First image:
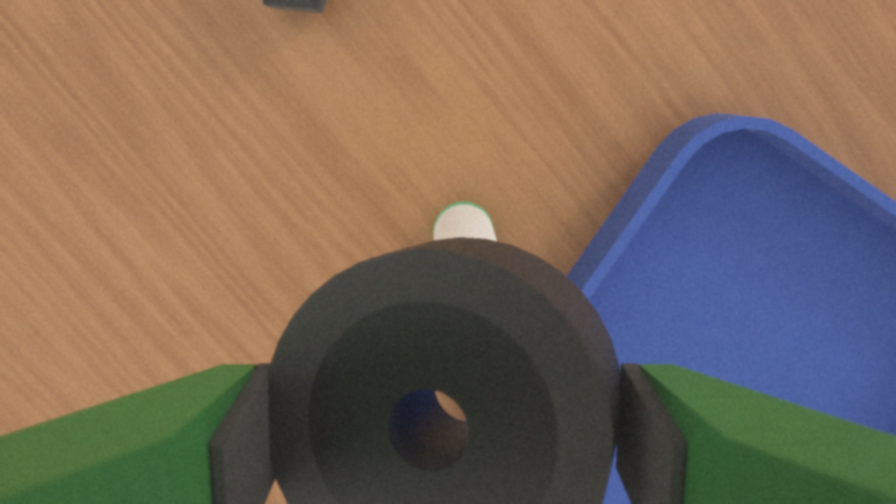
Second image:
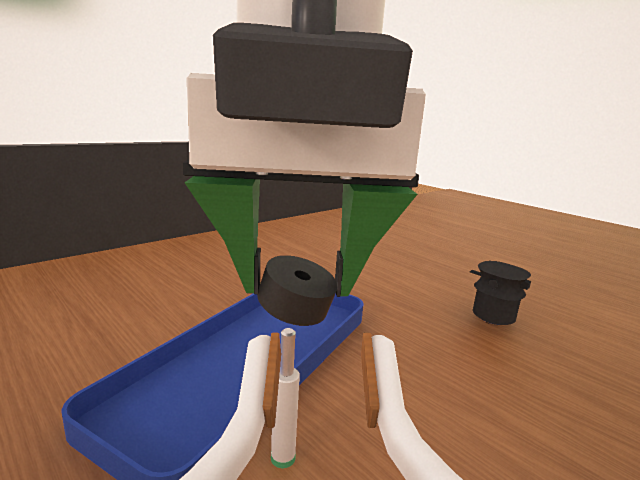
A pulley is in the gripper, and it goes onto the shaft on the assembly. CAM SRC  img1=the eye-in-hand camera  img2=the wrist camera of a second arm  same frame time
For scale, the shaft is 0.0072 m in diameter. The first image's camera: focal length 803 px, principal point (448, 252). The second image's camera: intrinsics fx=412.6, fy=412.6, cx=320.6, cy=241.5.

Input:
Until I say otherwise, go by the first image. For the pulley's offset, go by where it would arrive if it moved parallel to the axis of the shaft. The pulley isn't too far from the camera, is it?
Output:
Yes, it is.

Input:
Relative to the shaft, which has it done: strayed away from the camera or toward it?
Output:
away

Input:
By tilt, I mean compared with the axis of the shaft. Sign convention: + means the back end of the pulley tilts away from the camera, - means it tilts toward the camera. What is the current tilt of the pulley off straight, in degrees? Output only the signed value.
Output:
-8

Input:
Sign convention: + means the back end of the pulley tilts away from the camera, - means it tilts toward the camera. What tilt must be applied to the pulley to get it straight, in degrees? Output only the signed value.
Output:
+8

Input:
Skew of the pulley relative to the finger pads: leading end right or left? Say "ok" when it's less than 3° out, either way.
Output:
Right

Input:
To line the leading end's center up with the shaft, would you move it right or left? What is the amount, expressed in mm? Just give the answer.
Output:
1 mm right

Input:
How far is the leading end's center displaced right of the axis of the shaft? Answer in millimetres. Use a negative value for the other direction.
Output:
-1

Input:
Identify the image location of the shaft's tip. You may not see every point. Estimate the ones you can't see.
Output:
(474, 340)

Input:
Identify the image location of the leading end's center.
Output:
(468, 387)

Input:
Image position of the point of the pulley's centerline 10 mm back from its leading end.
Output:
(445, 411)

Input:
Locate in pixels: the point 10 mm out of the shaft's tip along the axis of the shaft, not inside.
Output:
(477, 366)

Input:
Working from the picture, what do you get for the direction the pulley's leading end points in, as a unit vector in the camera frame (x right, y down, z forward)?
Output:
[0.26, -0.09, 0.96]

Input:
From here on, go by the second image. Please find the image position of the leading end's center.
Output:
(292, 303)

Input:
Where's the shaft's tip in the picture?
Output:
(288, 330)

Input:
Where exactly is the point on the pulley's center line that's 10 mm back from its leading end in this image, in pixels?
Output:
(298, 286)

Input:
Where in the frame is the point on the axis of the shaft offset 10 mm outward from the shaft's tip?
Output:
(289, 313)

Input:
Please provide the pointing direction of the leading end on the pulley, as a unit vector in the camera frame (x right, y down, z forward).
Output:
[-0.33, 0.86, 0.39]

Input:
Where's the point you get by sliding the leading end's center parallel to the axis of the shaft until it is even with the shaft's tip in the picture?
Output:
(290, 329)

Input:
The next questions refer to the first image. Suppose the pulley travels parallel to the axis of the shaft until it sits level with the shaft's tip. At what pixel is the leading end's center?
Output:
(465, 346)

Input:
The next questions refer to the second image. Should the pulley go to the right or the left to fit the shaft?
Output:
It should go to the left.

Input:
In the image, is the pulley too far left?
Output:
No

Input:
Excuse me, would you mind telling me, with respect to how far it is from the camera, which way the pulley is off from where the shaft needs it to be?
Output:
Too far from the camera
